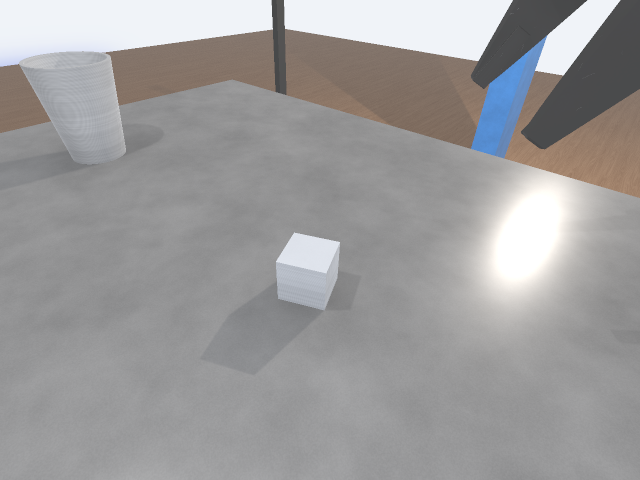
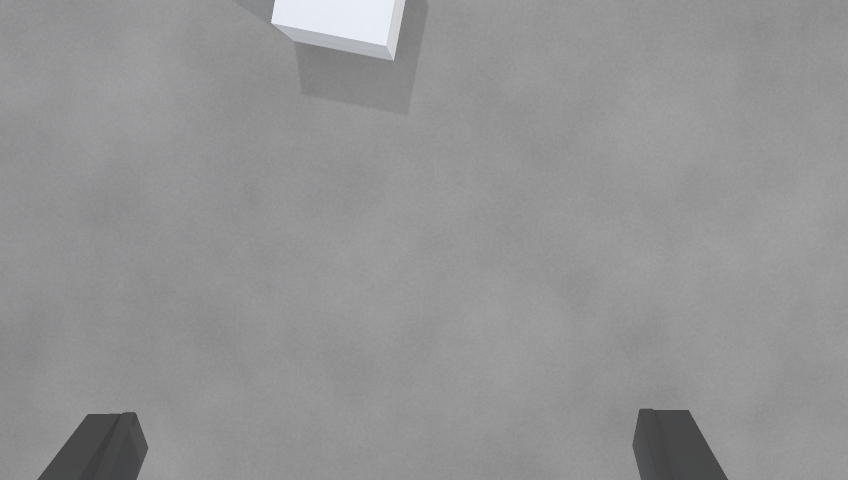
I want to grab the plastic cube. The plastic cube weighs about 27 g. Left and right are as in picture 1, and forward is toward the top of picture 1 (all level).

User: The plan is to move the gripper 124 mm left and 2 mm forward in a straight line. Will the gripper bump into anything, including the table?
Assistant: No.
